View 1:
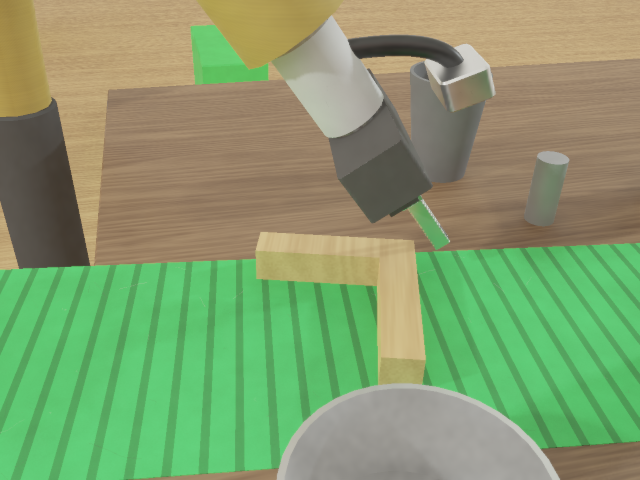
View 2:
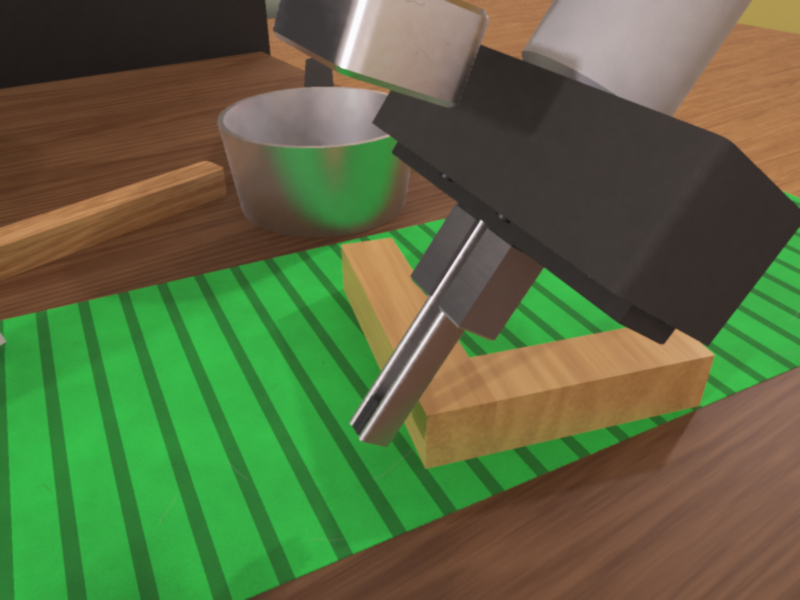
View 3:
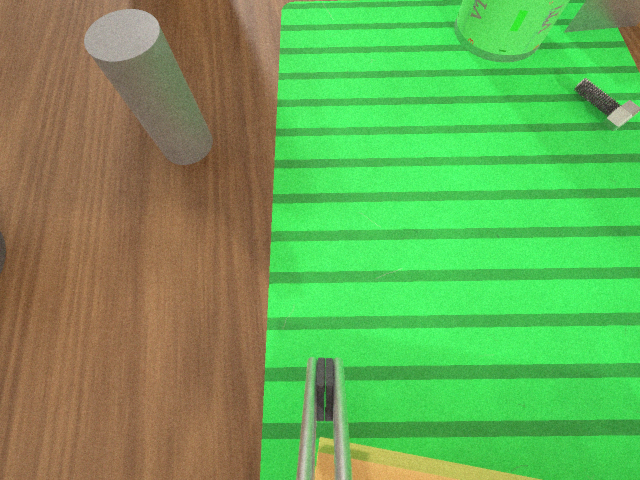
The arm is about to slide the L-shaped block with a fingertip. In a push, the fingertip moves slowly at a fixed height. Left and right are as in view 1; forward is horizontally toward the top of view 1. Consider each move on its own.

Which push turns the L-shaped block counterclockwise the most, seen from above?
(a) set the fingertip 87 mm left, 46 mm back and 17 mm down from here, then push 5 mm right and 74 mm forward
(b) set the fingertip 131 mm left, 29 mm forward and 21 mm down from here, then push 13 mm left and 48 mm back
(b)

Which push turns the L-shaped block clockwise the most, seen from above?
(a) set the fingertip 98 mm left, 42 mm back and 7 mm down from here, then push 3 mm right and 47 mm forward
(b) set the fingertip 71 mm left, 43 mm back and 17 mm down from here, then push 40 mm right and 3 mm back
(a)
